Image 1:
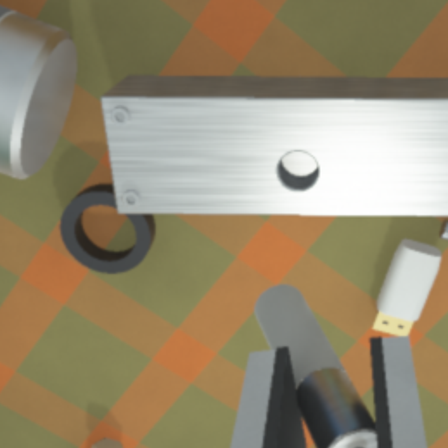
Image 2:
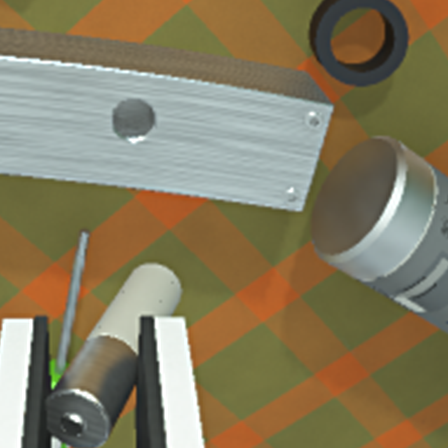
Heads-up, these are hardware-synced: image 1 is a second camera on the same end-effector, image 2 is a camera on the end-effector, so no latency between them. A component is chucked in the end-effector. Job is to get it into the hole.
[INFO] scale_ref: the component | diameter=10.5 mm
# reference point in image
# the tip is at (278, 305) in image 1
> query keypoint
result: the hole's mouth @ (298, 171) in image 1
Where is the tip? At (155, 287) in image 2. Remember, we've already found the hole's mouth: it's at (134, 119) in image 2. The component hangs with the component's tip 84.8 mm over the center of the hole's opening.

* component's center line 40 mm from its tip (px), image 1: (346, 437)
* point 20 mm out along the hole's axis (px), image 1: (294, 194)
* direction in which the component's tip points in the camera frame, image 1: [-0.34, -0.52, 0.78]
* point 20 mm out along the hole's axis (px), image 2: (137, 148)
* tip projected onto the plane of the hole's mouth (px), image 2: (133, 119)
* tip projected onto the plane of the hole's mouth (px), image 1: (299, 172)
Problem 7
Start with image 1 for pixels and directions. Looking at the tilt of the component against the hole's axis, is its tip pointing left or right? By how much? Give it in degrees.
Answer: left, 21°
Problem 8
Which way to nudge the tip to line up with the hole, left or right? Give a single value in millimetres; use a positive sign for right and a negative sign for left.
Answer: -0.3
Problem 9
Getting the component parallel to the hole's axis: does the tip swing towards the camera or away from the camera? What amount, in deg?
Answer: away, 2°
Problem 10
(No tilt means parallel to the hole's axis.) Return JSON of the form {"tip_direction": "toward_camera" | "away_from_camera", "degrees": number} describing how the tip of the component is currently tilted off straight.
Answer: {"tip_direction": "toward_camera", "degrees": 2}
